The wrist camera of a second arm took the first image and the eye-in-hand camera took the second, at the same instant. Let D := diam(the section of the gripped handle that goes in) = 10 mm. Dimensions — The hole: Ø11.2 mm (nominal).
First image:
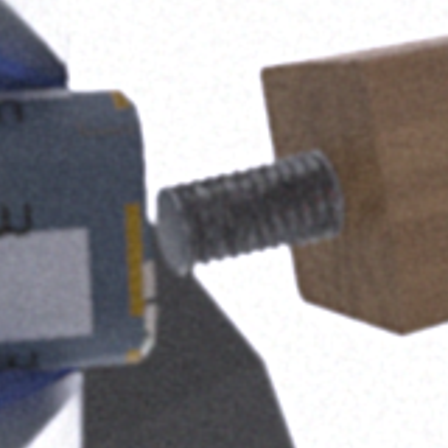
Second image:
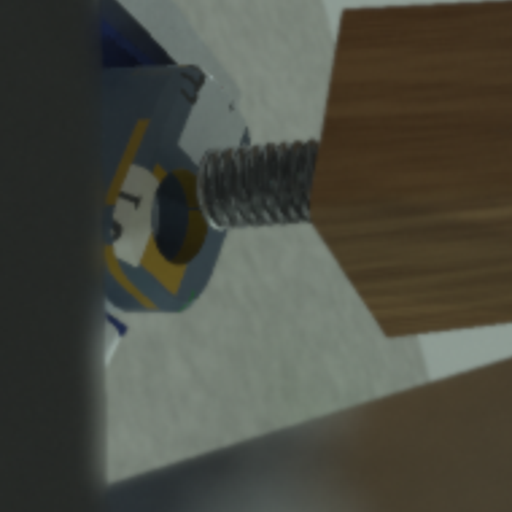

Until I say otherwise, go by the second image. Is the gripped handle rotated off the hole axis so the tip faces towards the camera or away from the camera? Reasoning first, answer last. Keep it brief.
If it were straight, the gripped handle would be seen about 57° from end-on
It's seen about 66° from end-on
Its tail end leans 66 - 57 = 9° away from the camera, so its tip points towards the camera
=> Towards
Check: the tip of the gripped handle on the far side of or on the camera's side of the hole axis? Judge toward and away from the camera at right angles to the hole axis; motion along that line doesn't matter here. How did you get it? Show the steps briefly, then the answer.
The second image: tip at x=213, y=189, hole at x=180, y=216
The first image: tip at x=168, y=229, hole at x=136, y=262
Let g be the gap along the axis, d the offset away from the second image's camera, and s the offset downward in the second image
s ≈ -3.1 mm
In the second image it looks 3.6 mm out along the axis: 0.83 g + 0.56 d + 0.01 s = 3.6
In the first image it looks 3.6 mm out along the axis: 0.98 g - 0.14 d - 0.12 s = 3.6
Solving: g = 3.5 mm, d = 1.3 mm
=> Far side
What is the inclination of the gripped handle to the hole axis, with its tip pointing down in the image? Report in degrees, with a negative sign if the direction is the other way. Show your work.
Tip at x=213, y=189
30 mm back along its center line: x=466, y=167
If it were straight, that would be at x=453, y=184
The difference has a component of 18.3 px up in the image
At about 8.84 px/mm, that's 18.3 / 8.84 = 2.1 mm
Its tail end leans asin(2.1 / 30) = 4° that way, so its tip points down in the image
=> 4
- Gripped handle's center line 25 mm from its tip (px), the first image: x=381, y=180
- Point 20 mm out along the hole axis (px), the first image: x=318, y=248
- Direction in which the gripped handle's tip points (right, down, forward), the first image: [-0.95, 0.22, -0.21]
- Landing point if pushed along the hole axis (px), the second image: x=187, y=189
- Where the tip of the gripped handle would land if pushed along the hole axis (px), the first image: x=136, y=232
